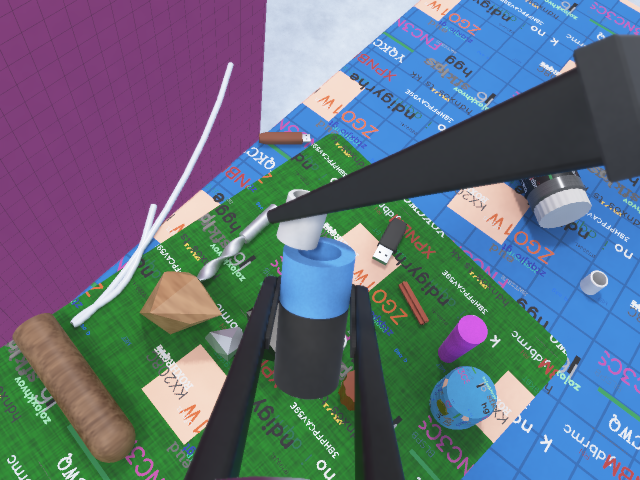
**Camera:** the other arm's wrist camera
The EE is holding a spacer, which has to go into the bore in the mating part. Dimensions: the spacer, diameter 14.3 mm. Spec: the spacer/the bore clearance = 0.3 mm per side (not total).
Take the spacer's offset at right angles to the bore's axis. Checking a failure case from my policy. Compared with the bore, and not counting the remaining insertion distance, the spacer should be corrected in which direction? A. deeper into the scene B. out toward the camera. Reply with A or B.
B

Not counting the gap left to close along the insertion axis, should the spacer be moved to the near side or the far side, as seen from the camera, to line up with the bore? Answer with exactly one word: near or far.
near

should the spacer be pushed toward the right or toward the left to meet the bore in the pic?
toward the right

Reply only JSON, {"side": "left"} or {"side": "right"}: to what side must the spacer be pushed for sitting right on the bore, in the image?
{"side": "right"}

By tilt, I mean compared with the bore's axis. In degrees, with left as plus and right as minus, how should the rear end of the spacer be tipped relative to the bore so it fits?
+11°

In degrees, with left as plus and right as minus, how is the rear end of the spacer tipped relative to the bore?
-11°

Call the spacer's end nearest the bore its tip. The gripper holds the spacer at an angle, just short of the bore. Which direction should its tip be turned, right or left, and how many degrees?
Right, 11 degrees
